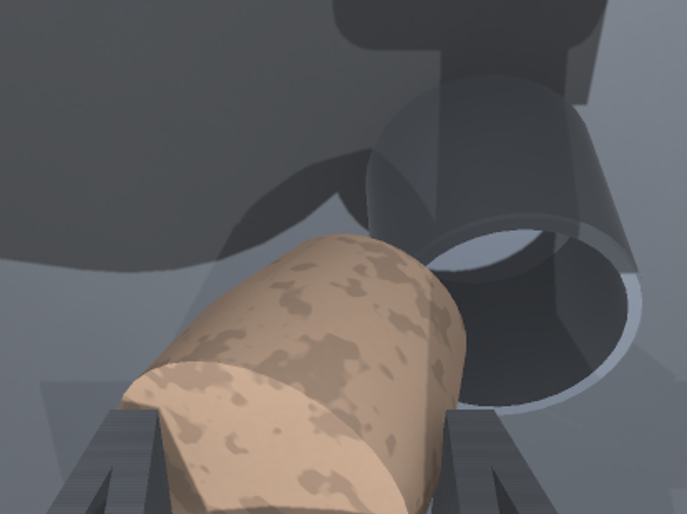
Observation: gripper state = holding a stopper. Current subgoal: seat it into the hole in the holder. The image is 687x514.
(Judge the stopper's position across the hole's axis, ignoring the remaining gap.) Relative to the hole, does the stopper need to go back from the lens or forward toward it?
Back from the lens, 14.8 mm.

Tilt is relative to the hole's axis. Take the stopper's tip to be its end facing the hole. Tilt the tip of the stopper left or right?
Left

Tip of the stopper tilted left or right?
Right

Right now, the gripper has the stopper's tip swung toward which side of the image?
Right

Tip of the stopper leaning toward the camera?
No

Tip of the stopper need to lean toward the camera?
Yes

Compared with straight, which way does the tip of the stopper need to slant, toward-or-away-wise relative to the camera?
Toward the camera

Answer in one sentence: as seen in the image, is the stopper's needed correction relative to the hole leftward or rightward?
Its needed correction is rightward.

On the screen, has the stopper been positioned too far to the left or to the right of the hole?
It has been positioned too far to the left.
